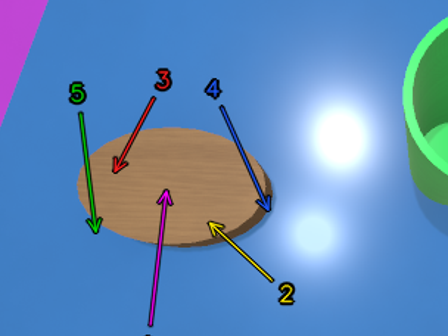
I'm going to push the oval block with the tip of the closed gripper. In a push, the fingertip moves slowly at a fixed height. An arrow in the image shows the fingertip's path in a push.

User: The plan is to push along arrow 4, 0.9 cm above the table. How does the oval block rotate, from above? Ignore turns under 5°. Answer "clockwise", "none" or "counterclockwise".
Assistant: clockwise
